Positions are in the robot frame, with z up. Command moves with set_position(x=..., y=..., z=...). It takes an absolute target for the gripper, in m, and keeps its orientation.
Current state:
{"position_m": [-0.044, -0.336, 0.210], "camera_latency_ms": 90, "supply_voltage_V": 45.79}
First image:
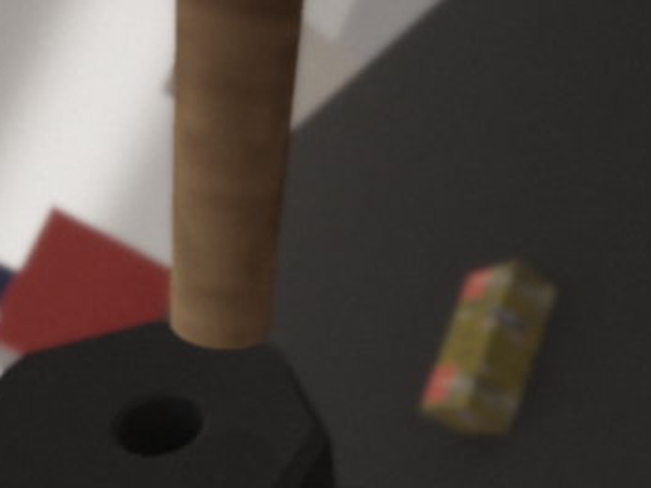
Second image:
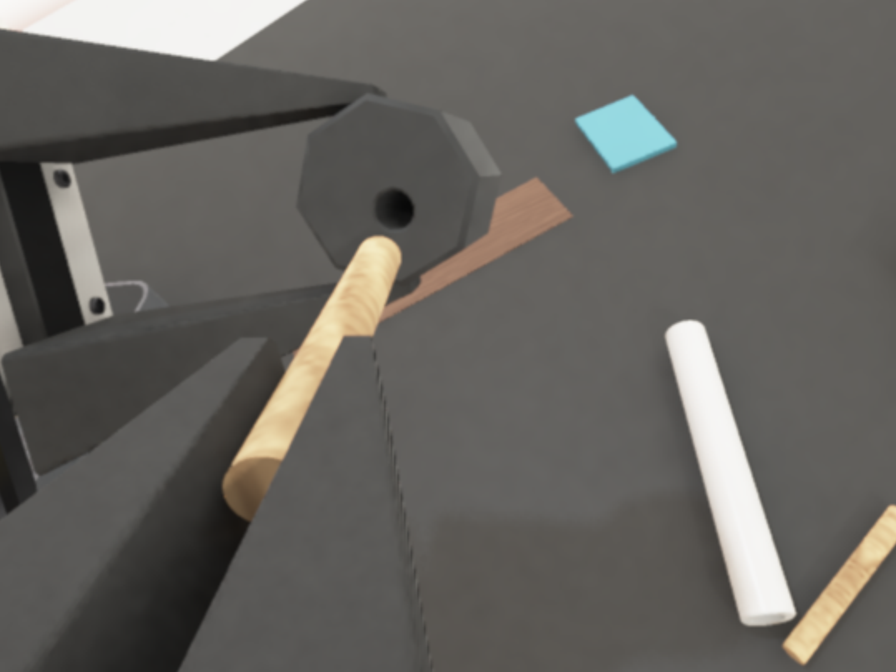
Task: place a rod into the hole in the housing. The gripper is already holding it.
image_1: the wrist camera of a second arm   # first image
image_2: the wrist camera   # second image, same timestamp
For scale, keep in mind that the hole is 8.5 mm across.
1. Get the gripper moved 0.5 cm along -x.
set_position(x=-0.049, y=-0.336, z=0.210)

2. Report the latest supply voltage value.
45.79 V
